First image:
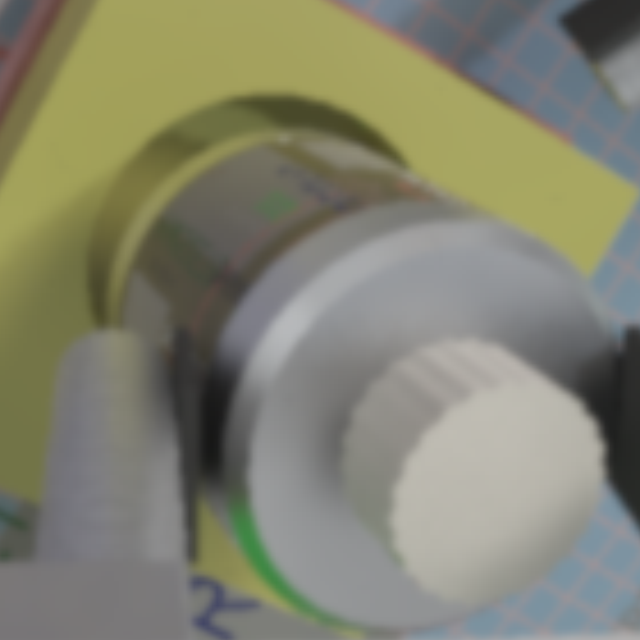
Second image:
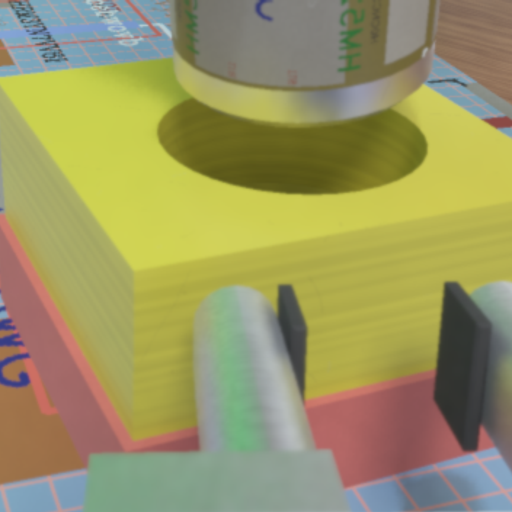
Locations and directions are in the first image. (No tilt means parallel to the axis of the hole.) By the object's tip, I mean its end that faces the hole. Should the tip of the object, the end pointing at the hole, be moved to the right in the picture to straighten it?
Yes
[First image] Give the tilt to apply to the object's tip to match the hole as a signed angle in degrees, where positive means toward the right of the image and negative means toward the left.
+8°
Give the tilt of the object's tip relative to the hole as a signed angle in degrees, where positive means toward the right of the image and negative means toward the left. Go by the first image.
-8°
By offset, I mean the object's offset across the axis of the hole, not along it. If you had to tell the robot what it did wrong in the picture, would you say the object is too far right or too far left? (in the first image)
I'd say it's too far left.
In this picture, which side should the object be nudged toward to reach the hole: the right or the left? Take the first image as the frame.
It should be nudged toward the right.
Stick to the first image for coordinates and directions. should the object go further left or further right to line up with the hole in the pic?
further right
